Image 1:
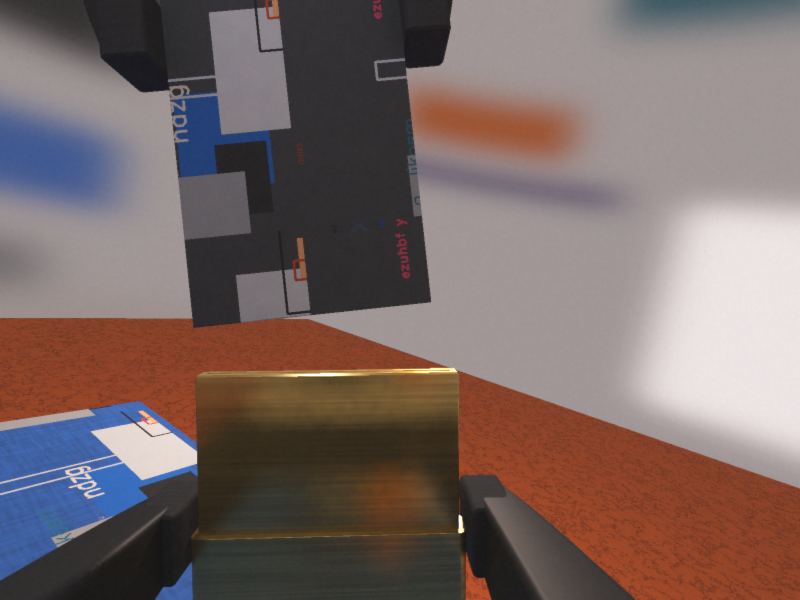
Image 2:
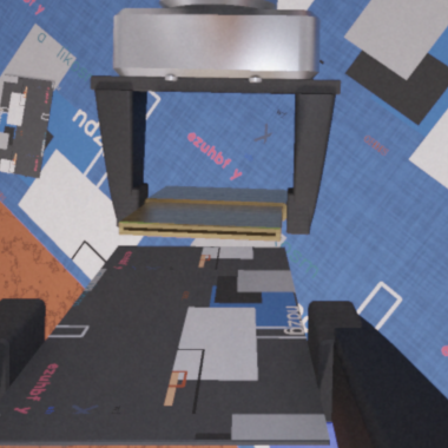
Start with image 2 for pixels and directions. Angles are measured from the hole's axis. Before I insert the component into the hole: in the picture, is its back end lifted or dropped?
Dropped
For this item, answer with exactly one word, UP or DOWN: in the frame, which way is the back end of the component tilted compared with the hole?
DOWN
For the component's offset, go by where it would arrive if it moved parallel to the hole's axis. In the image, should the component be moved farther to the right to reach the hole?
No
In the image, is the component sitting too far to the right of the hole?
Yes
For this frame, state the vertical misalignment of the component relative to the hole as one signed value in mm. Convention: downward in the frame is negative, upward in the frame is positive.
-1.6 mm
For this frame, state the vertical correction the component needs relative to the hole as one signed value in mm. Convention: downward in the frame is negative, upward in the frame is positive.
+1.6 mm
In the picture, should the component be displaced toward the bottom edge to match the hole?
No
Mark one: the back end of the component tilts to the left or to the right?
right
